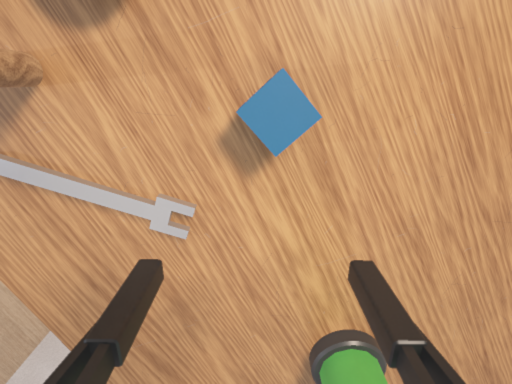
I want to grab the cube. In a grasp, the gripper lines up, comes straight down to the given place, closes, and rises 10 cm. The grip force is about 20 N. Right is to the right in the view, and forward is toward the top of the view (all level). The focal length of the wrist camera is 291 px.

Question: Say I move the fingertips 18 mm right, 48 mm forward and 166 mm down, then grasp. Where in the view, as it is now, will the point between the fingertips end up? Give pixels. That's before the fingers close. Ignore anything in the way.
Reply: (276, 109)

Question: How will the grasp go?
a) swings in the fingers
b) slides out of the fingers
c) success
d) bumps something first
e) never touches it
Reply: c

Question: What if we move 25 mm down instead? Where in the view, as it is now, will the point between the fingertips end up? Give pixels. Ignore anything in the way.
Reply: (256, 237)

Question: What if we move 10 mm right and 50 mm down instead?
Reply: (274, 216)

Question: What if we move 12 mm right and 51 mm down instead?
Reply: (277, 215)

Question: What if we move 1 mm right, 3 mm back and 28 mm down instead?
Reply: (258, 240)
